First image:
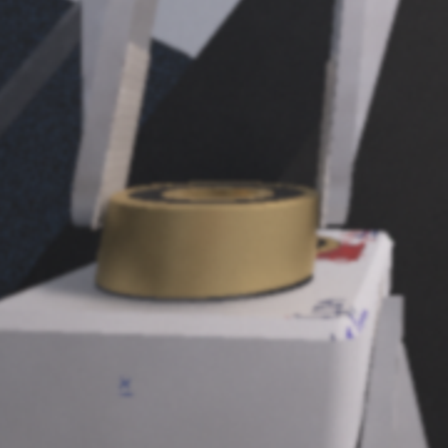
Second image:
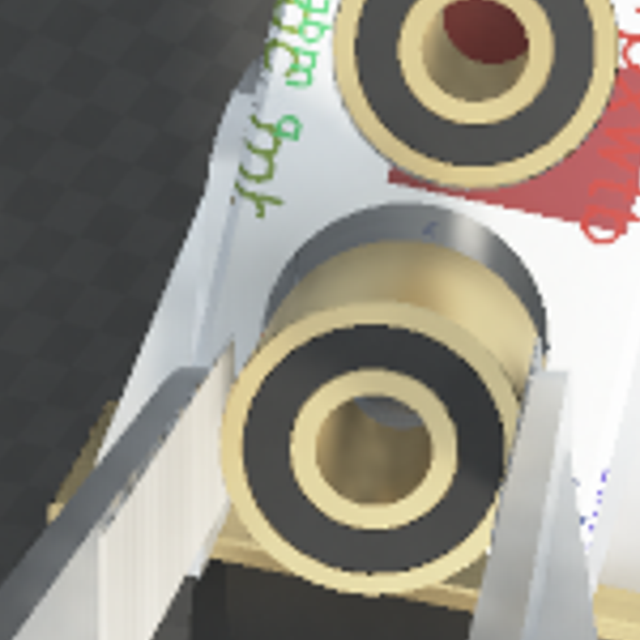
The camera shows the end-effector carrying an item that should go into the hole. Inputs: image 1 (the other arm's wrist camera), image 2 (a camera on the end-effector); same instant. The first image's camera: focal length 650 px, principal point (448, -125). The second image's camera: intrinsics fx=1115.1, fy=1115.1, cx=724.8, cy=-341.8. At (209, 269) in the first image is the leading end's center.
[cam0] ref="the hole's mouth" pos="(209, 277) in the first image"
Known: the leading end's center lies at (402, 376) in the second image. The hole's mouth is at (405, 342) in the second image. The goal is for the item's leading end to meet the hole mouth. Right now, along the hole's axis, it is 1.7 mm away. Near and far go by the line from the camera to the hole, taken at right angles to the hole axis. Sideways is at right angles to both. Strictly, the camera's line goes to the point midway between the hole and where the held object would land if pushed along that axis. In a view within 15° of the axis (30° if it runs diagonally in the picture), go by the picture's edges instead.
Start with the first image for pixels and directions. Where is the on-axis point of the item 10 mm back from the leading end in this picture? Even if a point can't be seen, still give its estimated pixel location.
(218, 204)
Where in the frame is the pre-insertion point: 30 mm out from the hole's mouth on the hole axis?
(235, 95)
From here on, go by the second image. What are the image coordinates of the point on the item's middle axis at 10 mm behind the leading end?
(378, 438)
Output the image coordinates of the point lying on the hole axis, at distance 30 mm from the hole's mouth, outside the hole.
(327, 541)
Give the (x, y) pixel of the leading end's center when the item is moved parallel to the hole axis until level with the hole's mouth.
(406, 367)
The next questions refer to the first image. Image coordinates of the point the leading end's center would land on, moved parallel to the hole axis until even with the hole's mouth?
(208, 281)
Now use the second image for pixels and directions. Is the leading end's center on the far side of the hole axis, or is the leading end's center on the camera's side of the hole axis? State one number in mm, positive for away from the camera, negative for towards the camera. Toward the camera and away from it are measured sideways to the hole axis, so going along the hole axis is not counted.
3.0
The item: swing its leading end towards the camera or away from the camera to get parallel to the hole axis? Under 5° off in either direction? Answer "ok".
ok
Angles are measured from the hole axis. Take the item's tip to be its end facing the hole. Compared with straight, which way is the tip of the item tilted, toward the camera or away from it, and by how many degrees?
Toward the camera, 2°
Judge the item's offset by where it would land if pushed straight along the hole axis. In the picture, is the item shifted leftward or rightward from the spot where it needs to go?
It's shifted rightward.
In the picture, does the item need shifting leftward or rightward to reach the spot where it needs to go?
It needs shifting leftward.
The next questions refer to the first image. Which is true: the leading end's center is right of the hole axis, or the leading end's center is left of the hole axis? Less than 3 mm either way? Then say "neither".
neither
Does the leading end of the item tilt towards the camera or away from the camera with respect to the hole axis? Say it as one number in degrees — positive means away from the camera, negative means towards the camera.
1
